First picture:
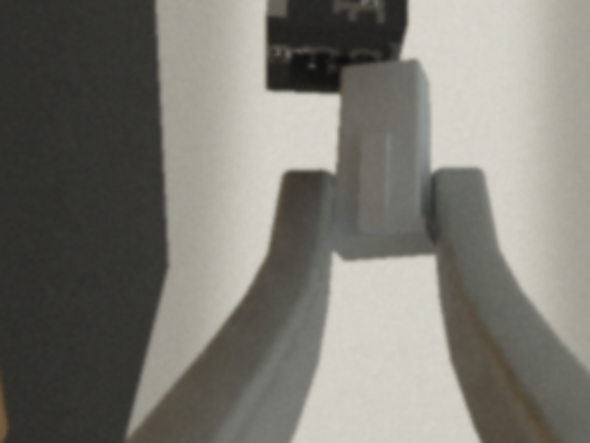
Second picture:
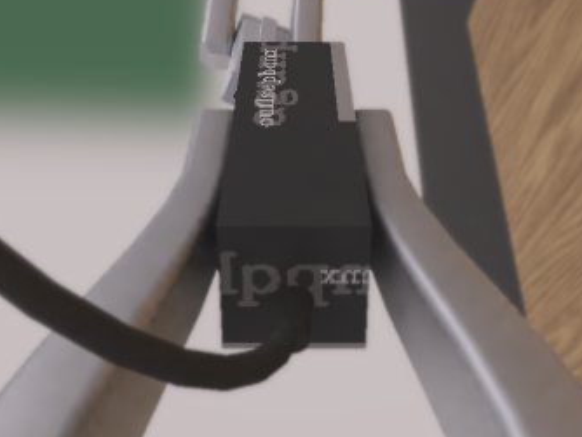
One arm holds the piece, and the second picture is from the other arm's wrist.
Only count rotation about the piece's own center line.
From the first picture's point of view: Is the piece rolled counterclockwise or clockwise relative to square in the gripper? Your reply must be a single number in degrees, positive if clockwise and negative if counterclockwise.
-15

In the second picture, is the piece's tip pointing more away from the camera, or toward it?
toward

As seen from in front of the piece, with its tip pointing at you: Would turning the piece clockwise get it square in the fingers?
no
